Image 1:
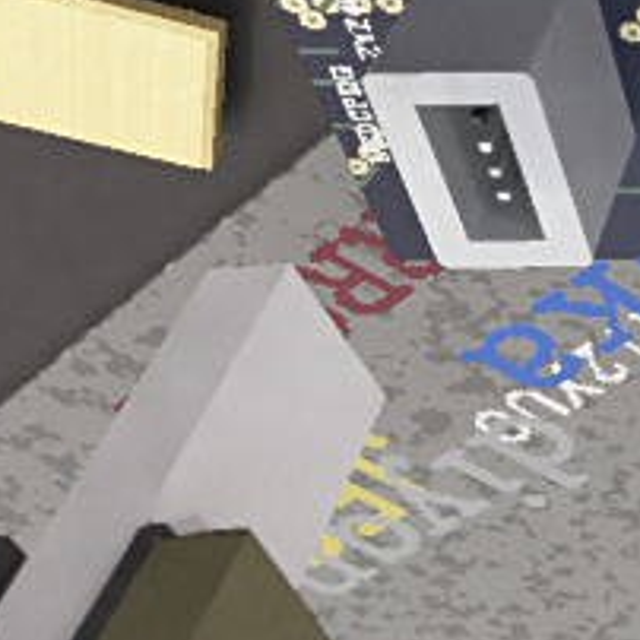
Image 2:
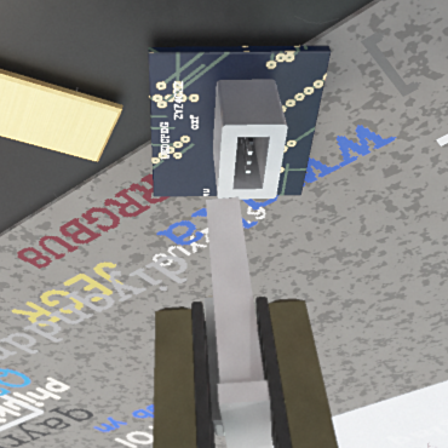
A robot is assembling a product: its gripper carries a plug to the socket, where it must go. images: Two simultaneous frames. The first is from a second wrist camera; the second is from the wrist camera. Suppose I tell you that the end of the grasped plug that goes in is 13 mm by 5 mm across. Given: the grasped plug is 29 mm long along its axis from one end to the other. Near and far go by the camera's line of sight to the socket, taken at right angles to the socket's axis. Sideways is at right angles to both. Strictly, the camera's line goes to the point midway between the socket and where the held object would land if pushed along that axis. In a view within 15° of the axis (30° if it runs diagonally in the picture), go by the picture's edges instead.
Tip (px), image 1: x=303, y=331
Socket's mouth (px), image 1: x=483, y=175
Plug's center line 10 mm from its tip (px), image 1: x=222, y=482
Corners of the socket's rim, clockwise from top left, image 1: x=413, y=104, x=498, y=103, x=547, y=241, x=468, y=242
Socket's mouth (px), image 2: x=250, y=164
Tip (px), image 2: x=225, y=223
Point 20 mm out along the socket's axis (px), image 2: x=267, y=262
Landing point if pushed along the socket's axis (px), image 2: x=218, y=159
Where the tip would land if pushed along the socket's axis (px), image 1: x=392, y=164
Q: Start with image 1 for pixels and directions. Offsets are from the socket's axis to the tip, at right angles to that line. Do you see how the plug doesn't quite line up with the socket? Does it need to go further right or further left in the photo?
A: It needs to go further right.
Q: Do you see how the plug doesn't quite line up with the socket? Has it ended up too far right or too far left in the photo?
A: It's ended up too far left.
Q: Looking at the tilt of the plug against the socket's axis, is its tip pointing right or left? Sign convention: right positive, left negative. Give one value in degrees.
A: 0
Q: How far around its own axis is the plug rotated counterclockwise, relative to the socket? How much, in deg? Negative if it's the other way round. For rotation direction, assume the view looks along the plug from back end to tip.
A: +7
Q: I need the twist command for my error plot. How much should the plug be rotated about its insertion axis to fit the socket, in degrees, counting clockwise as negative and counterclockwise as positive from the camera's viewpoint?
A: -7°
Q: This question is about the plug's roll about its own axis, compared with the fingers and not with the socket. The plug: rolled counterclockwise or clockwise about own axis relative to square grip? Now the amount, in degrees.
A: 1° counterclockwise
